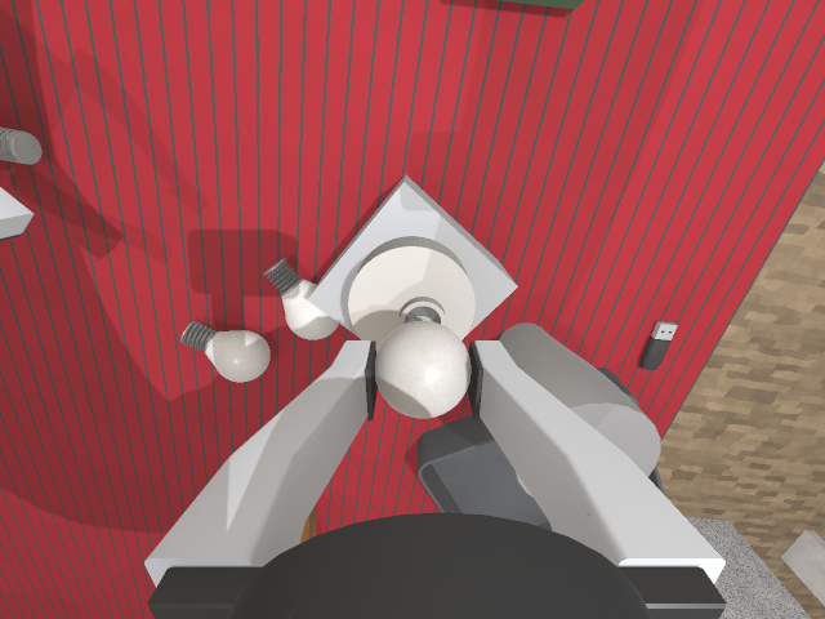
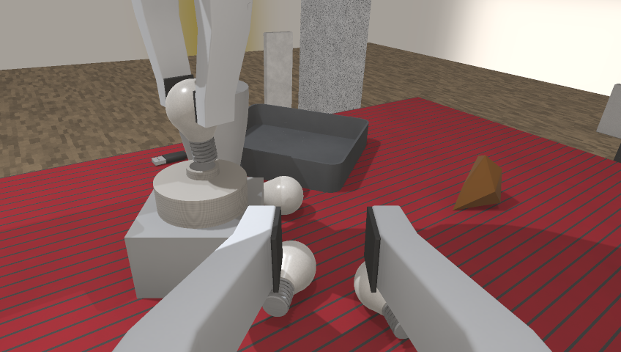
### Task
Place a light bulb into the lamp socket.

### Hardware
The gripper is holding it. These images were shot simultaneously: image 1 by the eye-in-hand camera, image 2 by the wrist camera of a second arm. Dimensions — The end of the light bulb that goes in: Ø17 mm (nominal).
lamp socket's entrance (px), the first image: [422, 322]
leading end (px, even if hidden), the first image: [420, 331]
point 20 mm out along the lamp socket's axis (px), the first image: [423, 343]
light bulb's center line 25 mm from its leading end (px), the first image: [421, 354]
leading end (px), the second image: [205, 158]
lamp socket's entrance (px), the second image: [202, 165]
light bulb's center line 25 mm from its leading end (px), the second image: [198, 125]
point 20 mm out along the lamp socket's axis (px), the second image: [200, 138]
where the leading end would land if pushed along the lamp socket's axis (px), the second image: [206, 165]
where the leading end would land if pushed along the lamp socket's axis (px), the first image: [420, 326]
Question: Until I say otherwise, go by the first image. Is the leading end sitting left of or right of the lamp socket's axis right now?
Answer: left
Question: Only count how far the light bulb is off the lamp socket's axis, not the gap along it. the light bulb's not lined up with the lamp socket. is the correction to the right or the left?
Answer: to the right
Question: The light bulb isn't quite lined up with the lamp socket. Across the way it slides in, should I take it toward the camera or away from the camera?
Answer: toward
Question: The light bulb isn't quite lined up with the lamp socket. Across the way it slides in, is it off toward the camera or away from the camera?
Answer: away
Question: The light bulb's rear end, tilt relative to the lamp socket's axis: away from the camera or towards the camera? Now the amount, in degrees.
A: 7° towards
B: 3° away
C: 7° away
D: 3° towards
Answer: A
